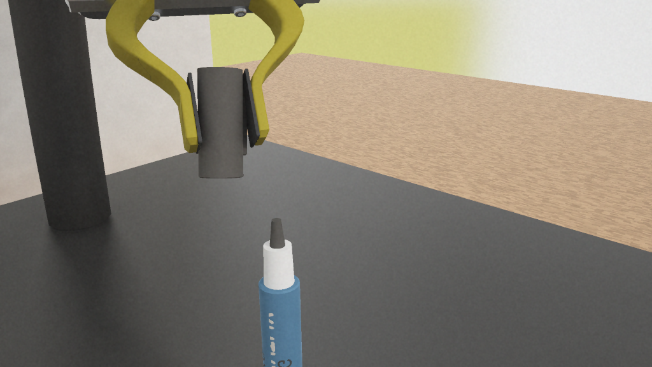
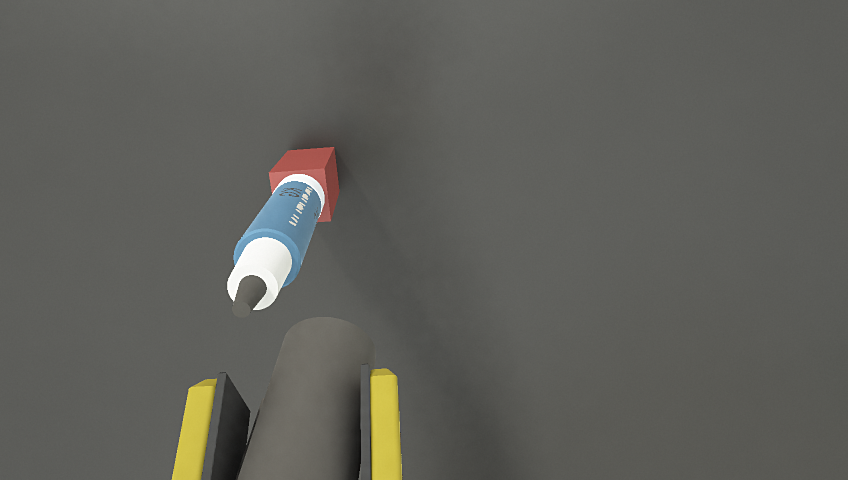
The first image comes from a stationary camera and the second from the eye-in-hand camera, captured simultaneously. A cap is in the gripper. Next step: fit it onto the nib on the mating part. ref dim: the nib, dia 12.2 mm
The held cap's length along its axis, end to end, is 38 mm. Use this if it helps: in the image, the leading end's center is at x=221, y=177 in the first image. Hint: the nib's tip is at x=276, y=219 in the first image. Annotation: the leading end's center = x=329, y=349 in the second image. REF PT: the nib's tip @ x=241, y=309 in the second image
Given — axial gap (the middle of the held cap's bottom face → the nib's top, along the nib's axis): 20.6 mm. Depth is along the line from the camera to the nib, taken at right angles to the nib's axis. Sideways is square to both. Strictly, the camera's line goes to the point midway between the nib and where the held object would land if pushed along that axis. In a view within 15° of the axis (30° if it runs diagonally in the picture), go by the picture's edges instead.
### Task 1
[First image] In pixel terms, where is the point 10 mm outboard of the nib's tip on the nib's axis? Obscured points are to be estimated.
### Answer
x=275, y=195

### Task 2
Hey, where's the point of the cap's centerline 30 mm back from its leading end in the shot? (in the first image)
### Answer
x=220, y=91

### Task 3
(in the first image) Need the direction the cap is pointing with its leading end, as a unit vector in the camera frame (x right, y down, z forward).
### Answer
[0.00, 1.00, 0.08]

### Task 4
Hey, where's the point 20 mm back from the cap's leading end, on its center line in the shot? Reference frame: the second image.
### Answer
x=305, y=455

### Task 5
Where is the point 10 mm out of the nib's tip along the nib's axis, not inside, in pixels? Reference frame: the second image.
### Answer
x=228, y=333

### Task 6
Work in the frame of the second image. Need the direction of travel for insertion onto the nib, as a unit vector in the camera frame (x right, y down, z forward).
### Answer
[-0.06, -0.33, 0.94]

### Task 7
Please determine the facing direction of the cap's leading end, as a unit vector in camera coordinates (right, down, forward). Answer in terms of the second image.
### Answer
[0.04, -0.58, 0.81]

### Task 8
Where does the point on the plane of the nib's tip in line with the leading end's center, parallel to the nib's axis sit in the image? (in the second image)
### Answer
x=338, y=297

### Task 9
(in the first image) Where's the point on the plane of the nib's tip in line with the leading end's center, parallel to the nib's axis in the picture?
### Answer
x=225, y=229

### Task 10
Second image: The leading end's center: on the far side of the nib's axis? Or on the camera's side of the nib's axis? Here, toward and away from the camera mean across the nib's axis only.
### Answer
camera's side

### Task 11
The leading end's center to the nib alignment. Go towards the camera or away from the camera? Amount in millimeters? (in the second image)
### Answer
away, 9.2 mm

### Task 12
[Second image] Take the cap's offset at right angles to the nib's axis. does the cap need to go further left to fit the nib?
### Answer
yes

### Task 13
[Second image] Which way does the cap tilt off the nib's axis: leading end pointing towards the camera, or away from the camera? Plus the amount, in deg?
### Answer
towards, 17 deg

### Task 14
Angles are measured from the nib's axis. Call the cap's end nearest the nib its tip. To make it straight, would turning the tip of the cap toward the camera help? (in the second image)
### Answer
No
